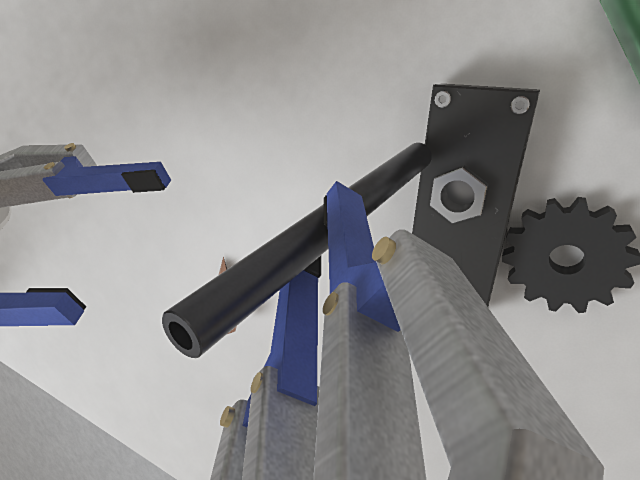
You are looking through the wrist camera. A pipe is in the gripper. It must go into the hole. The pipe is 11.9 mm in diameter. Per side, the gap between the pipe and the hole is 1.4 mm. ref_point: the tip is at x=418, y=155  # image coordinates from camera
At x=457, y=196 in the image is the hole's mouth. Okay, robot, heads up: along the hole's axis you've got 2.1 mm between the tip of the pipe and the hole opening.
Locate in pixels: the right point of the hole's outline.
x=474, y=198
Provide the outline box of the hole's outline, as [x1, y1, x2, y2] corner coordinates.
[440, 180, 474, 212]
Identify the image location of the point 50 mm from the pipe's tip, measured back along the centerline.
x=366, y=195
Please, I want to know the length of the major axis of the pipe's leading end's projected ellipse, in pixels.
27 px
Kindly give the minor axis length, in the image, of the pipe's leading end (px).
25 px
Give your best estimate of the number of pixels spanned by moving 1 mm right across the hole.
2.3
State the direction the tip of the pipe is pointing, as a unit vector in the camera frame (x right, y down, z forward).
[0.54, -0.43, 0.72]
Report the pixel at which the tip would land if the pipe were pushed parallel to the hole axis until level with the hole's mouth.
x=419, y=155
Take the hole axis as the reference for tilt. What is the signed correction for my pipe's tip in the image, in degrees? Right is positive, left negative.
-5°
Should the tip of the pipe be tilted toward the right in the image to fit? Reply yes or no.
no
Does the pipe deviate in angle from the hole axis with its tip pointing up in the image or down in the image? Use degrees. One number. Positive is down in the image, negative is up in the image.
-7
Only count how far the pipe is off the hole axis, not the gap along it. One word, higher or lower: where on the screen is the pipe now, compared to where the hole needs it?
higher
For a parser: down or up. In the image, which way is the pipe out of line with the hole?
up
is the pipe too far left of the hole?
yes
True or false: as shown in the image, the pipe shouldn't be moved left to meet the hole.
True
